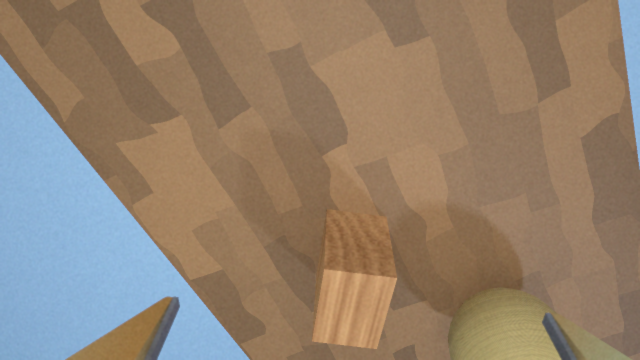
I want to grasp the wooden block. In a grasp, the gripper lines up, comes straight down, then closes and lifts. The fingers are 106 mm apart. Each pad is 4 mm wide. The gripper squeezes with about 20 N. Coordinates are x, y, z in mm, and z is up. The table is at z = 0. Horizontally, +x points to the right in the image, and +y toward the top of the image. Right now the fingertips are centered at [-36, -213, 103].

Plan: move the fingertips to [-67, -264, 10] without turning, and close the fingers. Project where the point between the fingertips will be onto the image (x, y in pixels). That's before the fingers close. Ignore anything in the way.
[290, 246]

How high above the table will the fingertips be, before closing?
10 mm

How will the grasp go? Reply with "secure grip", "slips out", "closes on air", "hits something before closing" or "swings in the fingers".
secure grip
